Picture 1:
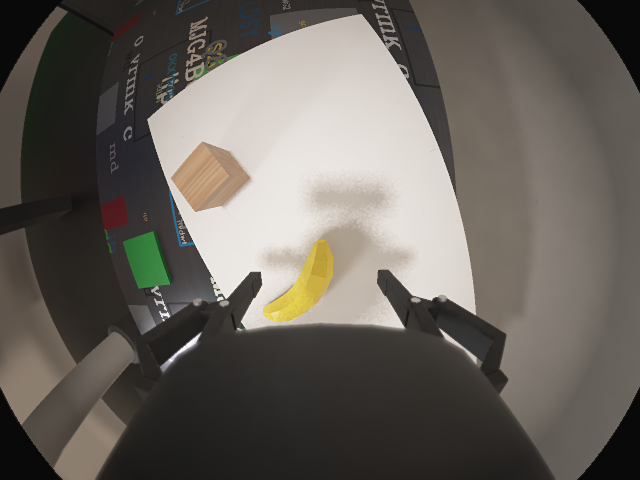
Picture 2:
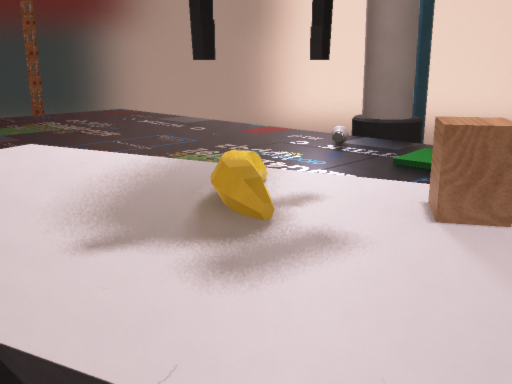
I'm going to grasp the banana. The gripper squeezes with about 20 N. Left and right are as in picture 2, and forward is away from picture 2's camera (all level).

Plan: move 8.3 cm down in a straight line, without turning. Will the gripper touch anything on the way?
No
